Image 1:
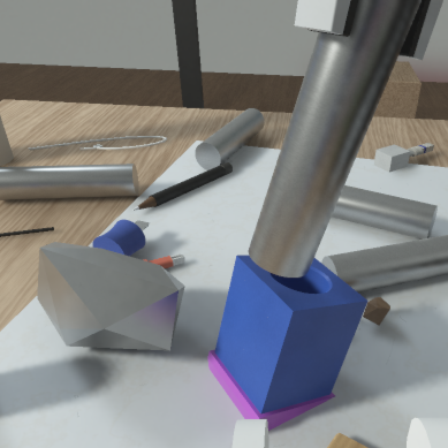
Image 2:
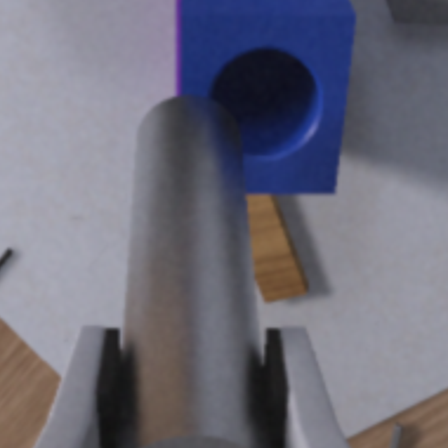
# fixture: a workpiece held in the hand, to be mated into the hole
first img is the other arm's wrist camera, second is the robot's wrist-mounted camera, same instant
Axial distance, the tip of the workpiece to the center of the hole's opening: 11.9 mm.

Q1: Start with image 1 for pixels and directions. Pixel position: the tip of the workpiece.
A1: [279, 259]

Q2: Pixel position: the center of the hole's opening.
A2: [300, 276]

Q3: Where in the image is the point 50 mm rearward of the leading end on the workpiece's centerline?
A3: [325, 132]

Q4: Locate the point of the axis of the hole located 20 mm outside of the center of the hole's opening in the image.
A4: [313, 234]

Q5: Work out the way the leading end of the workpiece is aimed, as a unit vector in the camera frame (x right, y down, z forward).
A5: [-0.32, 0.78, 0.55]

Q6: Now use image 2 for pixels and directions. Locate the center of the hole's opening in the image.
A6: [264, 106]

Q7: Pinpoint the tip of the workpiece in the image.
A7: [188, 144]

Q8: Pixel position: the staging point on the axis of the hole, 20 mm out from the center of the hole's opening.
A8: [269, 139]

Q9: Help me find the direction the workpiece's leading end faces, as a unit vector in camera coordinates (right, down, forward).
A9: [0.01, -0.70, 0.72]

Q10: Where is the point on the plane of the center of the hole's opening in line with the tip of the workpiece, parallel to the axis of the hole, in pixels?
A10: [188, 125]

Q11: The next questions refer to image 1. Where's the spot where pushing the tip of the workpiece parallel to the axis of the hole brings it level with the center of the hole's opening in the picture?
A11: [271, 285]

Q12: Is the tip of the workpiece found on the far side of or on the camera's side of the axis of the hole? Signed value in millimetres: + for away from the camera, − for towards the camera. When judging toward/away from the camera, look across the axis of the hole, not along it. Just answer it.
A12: -16

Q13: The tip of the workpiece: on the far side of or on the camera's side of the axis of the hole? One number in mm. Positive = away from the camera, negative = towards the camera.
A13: -16

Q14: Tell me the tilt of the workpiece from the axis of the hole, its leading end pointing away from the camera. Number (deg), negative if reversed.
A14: 4

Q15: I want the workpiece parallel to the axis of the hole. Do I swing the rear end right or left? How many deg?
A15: Left, 4 deg

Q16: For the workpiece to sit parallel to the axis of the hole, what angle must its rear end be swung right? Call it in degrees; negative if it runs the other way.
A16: -4
